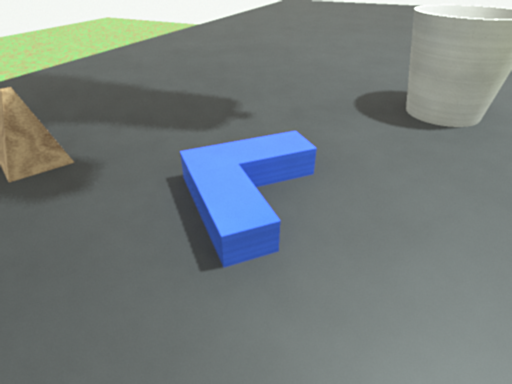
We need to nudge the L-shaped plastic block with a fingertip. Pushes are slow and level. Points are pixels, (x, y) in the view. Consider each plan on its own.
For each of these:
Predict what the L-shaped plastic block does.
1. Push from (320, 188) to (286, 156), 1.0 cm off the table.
It slides, and turns counterclockwise by about 25° (seen from above).
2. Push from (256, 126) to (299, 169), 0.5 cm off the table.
It slides, and turns clockwise by about 30° (seen from above).
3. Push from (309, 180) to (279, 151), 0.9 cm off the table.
It slides, and turns counterclockwise by about 30° (seen from above).
